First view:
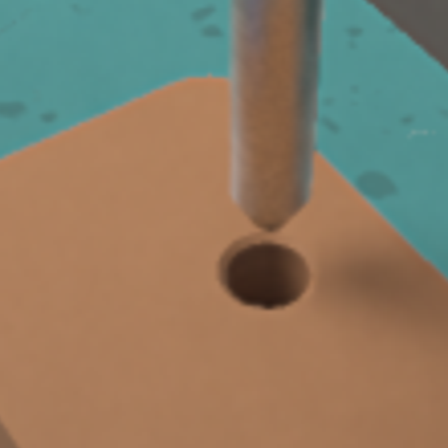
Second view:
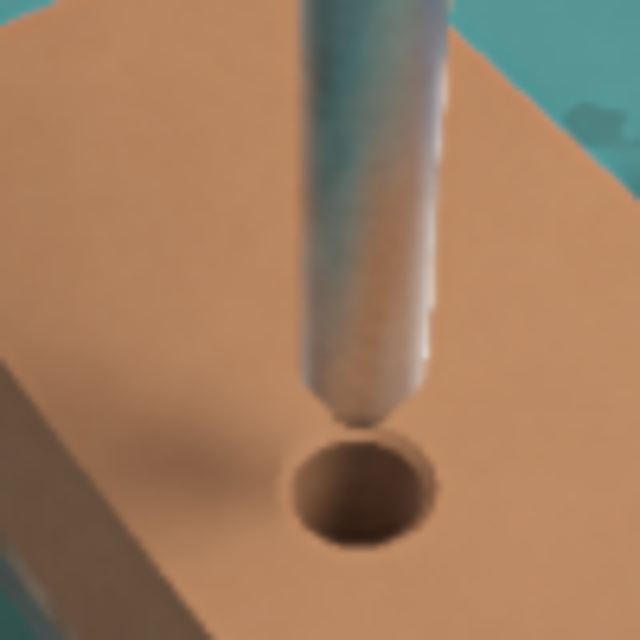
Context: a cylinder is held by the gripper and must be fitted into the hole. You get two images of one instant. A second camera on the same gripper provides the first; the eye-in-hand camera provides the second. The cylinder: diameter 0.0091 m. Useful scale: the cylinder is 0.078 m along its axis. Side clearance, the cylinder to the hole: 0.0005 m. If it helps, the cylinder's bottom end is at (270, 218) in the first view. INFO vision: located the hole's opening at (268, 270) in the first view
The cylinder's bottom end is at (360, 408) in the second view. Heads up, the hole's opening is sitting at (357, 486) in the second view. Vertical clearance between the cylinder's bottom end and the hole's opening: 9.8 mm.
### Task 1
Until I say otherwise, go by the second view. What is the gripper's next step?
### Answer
It's lined up and straight, so push it straight in.
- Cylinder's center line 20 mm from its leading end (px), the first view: (274, 95)
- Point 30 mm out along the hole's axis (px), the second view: (366, 223)
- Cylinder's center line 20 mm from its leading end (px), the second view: (366, 225)
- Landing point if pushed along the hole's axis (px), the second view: (357, 486)
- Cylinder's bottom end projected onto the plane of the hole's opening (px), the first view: (268, 270)
